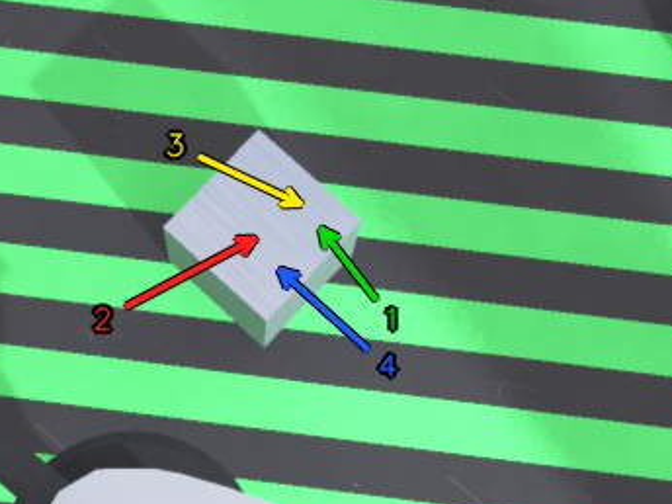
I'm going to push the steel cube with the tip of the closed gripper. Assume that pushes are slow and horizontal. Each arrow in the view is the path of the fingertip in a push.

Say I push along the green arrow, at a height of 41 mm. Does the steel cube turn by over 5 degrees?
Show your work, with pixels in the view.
The push goes from [375, 298] to [321, 229].
In the view, it goes mostly up.
The center of mass is at [261, 241]. Projected to the push's height, it's at [262, 232].
The push's line passes right of the center of mass.
Pushing up, right of the center of mass, turns it counterclockwise.
Answer: Yes.
